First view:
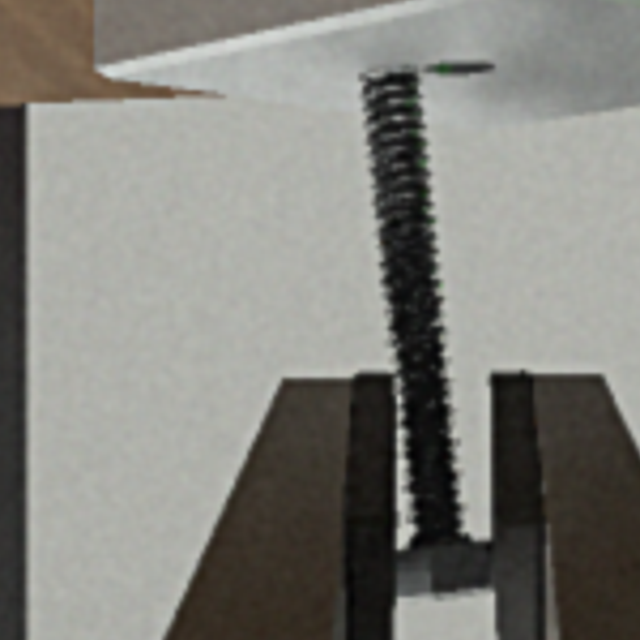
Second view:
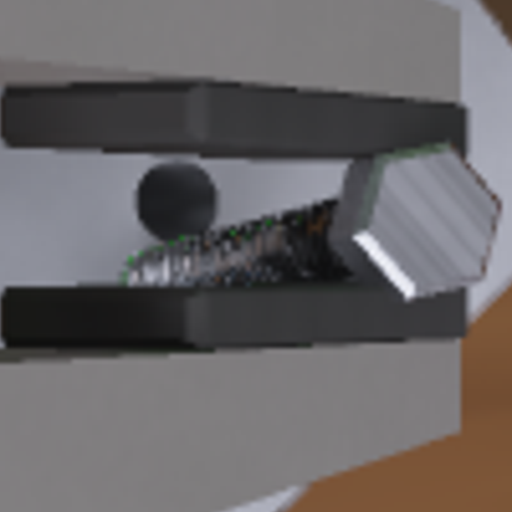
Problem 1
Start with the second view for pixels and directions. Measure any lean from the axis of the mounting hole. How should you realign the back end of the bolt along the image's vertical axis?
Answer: Tilt it down

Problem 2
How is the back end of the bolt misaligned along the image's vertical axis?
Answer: Tilted up

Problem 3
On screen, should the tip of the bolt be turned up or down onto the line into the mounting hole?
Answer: up

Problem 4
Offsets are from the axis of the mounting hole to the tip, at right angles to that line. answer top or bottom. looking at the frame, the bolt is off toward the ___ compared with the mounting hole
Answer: bottom

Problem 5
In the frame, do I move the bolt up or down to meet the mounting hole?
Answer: up

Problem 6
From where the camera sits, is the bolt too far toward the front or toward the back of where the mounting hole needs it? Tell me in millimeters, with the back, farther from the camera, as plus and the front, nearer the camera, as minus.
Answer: -1.6 mm

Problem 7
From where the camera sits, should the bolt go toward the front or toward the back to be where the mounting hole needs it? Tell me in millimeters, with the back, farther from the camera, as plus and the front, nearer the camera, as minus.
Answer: +1.6 mm

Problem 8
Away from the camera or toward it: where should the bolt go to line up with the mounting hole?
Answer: Away from it
